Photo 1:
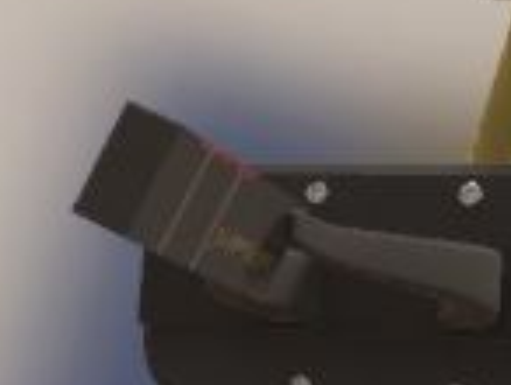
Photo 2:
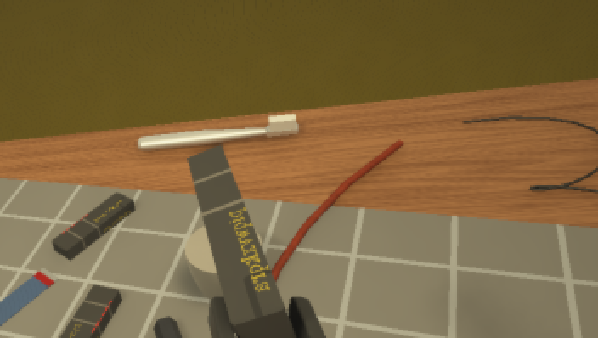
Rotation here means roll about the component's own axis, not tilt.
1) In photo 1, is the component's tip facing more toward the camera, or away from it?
toward
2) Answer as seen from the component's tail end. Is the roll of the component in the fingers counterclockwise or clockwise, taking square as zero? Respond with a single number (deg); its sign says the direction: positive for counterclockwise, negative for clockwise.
24
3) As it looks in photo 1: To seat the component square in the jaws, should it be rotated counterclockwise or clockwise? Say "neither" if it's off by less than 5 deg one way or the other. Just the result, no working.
counterclockwise
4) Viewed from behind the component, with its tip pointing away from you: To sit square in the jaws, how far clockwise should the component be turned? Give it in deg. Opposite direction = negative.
24
